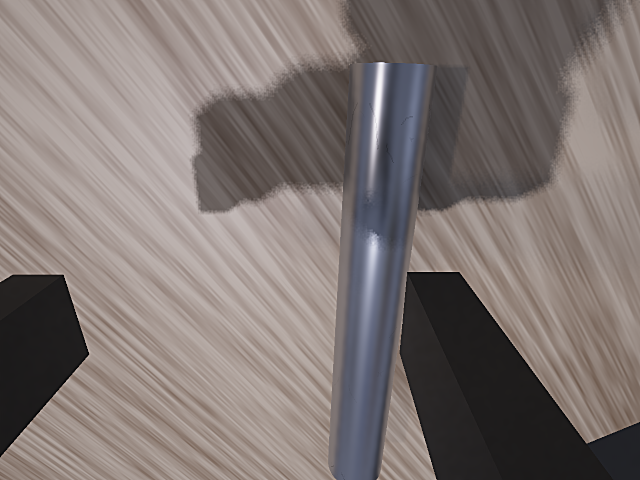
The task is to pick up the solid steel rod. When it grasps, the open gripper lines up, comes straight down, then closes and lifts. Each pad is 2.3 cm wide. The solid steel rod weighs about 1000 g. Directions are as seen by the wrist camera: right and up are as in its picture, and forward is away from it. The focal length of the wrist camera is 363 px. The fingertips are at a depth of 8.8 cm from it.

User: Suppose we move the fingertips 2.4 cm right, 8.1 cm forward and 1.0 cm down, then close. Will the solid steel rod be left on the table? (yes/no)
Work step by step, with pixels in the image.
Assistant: Open fingertips: (244, 302) and (414, 301)
Their height above the table: 0.7 cm
Way in: clear.
The fingers overlap it by 2.3 cm from their tips.
Width at the pads: 2.9 cm
Once gripped, the pads press on it head-on.
Weight: about 1000 g
Center of mass: (369, 310), 0.0 cm horizontally from the middle of where it's gripped
The pads can hold that.
Answer: no

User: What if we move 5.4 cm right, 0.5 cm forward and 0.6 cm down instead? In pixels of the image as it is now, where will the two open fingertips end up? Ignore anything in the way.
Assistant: (299, 334) and (607, 332)

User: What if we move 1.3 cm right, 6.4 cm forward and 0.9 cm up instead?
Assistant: (210, 262) and (399, 261)

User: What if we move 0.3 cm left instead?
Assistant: (65, 316) and (391, 314)

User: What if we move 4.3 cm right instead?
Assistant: (255, 316) and (583, 314)
